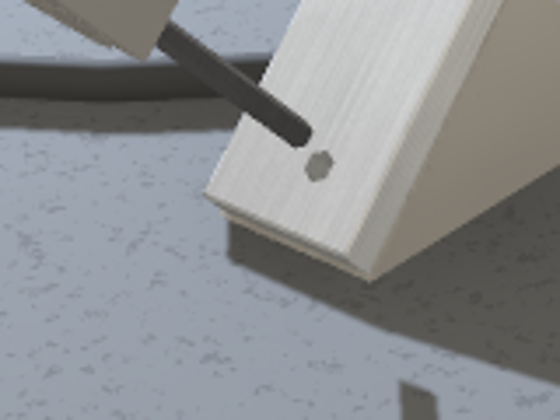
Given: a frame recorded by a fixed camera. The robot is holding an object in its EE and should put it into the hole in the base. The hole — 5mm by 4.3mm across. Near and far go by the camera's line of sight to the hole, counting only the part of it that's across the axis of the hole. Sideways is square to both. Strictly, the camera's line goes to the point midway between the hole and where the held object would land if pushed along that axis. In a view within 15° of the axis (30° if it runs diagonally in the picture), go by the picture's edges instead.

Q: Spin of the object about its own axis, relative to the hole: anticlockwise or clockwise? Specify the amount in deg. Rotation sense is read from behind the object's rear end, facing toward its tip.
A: Unclear from this view: probably between 6° clockwise and 30° anticlockwise. I'd look again from closer, or from another side.
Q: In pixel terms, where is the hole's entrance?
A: [319, 166]
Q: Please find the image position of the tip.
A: [302, 135]
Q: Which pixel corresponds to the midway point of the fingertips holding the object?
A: [142, 10]
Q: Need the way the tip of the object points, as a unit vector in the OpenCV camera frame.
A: [0.50, 0.54, 0.68]
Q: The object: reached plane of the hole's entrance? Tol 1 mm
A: No
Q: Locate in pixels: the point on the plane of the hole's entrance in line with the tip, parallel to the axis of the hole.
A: [328, 155]
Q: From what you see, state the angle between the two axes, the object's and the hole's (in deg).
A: 2
